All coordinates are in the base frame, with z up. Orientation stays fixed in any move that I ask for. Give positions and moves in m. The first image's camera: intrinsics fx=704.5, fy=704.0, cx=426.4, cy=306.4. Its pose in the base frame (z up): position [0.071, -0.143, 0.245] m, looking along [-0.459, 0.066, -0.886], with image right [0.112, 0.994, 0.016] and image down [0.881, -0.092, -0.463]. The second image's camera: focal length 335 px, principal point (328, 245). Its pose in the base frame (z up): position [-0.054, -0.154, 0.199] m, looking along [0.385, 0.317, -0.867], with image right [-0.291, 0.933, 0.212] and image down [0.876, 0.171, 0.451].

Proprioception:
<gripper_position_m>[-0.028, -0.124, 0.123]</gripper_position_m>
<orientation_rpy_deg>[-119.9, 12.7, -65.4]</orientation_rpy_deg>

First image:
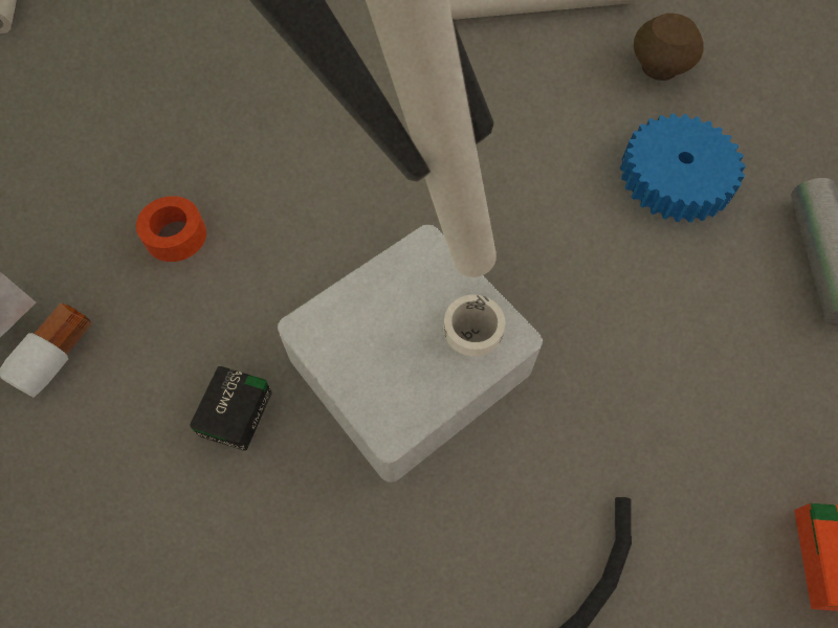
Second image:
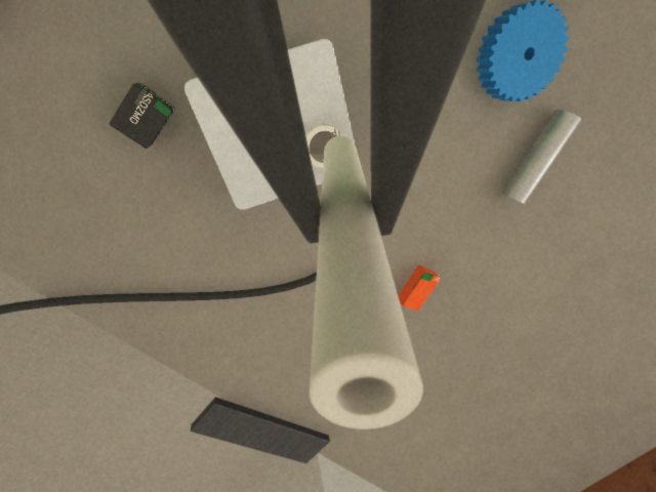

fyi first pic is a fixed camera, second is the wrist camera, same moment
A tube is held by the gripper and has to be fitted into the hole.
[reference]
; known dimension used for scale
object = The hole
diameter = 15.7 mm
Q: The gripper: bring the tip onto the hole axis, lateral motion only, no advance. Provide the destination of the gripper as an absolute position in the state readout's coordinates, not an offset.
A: [-0.024, -0.122, 0.123]

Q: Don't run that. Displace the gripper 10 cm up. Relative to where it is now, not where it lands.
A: [0.000, 0.000, 0.100]
